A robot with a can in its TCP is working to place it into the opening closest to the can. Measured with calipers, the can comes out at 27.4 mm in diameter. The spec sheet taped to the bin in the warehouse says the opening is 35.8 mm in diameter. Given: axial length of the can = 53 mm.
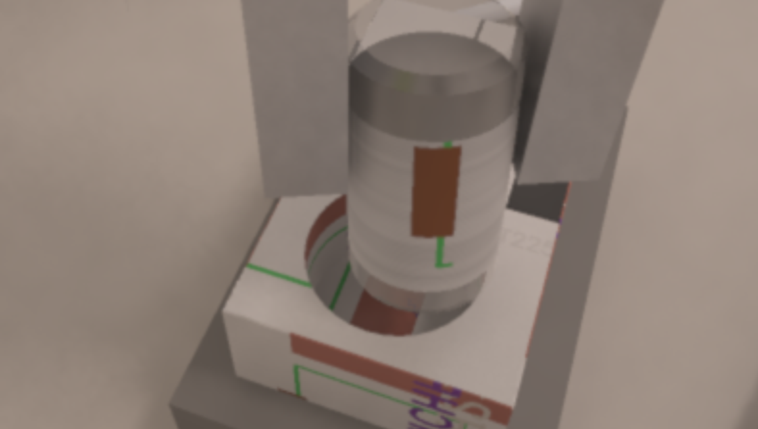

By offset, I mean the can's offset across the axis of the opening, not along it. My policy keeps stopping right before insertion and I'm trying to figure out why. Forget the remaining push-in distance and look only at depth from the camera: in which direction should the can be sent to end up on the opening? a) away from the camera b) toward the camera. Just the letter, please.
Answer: a
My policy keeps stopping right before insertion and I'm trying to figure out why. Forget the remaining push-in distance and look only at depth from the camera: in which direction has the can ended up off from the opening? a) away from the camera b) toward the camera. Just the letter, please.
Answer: b
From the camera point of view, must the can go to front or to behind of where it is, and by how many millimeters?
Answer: To behind, 4 mm
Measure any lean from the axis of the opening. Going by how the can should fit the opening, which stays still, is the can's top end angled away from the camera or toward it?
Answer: The top end is angled 7 degrees away from the camera.
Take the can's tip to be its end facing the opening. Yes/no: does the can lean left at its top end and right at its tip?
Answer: yes
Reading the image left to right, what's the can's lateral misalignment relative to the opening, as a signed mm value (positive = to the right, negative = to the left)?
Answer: +5 mm
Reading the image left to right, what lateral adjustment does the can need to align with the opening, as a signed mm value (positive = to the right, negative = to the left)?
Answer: -5 mm
